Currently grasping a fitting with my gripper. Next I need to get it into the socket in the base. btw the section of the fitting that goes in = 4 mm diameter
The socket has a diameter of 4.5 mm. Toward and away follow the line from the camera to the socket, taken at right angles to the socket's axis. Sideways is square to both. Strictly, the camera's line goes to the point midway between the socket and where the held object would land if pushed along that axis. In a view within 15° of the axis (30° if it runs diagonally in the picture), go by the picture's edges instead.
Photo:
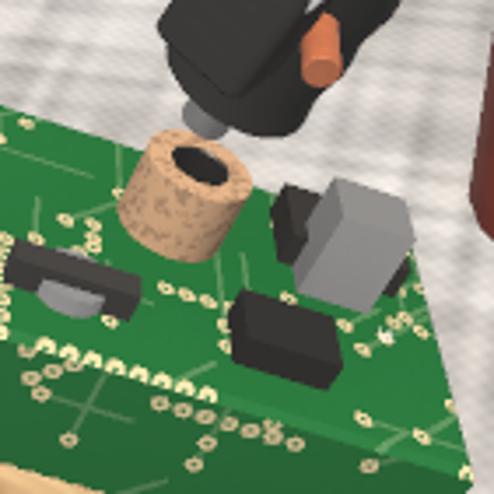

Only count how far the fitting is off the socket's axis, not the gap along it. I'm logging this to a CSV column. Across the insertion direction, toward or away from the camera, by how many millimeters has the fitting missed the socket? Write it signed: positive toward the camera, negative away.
-2.8

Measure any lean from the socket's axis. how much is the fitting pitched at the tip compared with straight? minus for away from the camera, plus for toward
-7°

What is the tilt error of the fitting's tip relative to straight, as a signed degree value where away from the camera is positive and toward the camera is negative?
+7°

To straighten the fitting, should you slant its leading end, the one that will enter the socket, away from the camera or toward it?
toward

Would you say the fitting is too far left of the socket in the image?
Yes

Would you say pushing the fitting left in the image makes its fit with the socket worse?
Yes

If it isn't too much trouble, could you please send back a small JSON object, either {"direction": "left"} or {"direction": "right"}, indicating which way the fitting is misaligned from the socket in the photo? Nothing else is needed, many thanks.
{"direction": "left"}

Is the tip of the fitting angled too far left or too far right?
Too far left
